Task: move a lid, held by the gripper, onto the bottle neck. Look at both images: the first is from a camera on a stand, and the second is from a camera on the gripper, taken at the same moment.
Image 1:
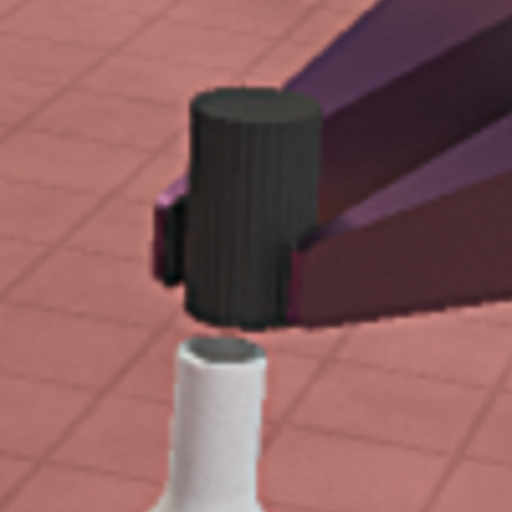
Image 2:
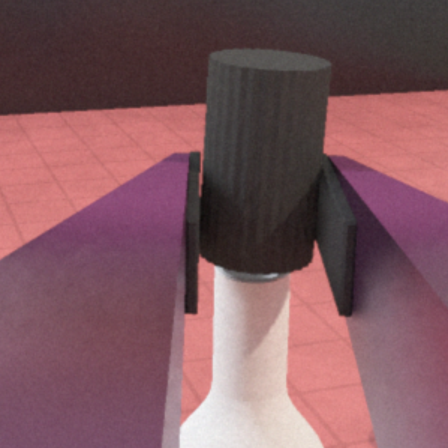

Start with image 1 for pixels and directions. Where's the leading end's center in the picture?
(247, 309)
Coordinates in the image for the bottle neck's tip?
(222, 350)
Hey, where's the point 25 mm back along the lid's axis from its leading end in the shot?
(255, 119)
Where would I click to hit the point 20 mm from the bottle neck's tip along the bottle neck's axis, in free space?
(234, 200)
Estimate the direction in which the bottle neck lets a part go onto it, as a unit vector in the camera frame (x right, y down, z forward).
[-0.12, 0.93, 0.34]
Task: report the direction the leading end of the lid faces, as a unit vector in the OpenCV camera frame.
[-0.08, 0.94, 0.32]
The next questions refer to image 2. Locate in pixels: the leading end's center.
(255, 252)
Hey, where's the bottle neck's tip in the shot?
(252, 267)
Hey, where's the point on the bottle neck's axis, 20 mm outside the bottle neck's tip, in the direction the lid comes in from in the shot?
(256, 132)
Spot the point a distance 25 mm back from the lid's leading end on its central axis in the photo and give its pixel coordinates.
(269, 74)
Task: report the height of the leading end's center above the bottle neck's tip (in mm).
4.1 mm
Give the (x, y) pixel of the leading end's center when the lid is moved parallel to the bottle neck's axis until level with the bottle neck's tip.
(254, 280)
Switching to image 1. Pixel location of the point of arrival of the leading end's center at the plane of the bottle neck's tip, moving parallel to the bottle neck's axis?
(245, 339)
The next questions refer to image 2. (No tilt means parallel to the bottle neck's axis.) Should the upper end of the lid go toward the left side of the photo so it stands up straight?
Yes
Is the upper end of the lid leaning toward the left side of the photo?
No
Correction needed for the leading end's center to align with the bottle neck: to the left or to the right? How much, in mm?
left, 0.3 mm
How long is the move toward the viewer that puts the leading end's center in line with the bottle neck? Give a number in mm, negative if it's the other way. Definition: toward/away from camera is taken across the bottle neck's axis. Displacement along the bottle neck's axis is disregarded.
-4.9
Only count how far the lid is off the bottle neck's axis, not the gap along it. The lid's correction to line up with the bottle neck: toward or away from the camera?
Away
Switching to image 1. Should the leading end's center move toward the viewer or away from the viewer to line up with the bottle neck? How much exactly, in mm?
toward, 4.1 mm
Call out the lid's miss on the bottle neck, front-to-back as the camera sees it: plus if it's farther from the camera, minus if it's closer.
+4.1 mm
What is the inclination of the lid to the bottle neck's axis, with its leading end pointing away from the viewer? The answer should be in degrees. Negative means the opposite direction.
-1
